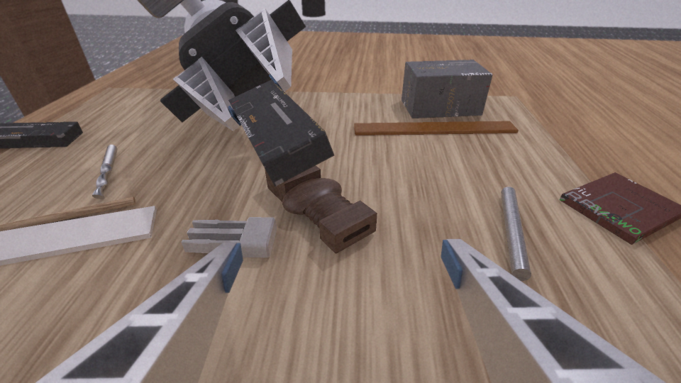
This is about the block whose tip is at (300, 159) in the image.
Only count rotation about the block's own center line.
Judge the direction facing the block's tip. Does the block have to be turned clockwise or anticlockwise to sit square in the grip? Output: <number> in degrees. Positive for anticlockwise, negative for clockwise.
13
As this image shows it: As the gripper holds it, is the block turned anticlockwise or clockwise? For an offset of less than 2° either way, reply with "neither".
clockwise
